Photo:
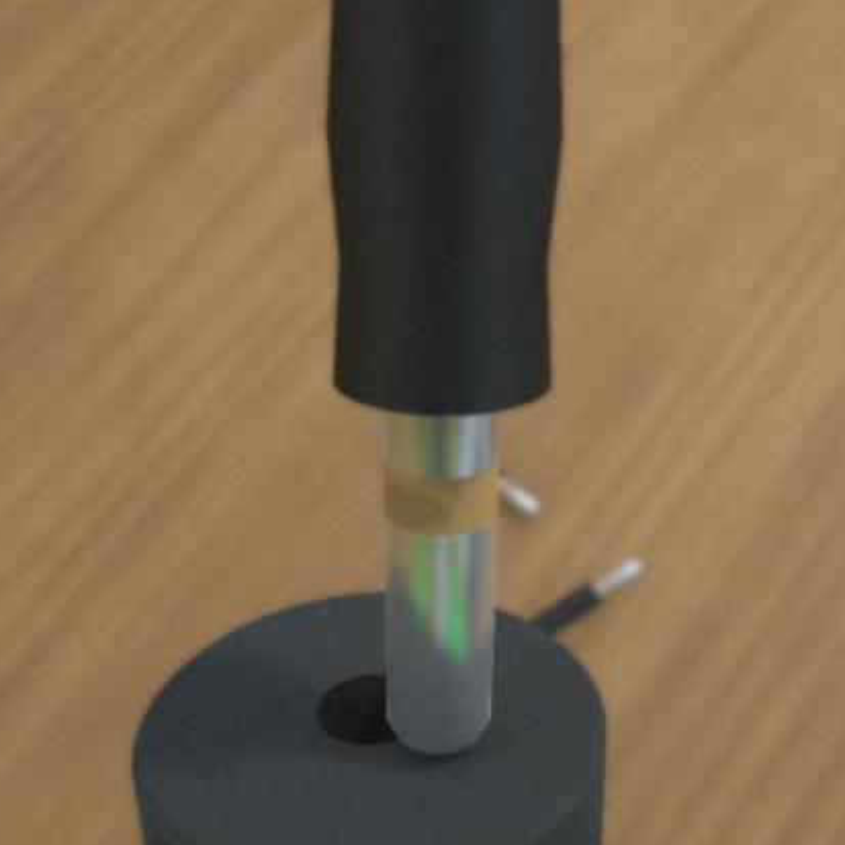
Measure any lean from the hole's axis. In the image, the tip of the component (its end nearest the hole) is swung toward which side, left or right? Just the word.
left

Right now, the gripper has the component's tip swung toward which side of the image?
Left

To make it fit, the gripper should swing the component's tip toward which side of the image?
Right

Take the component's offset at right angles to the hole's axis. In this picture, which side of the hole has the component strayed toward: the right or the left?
It has strayed toward the right.

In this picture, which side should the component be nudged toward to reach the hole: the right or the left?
It should be nudged toward the left.

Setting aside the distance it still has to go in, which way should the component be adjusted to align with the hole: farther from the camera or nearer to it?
Farther
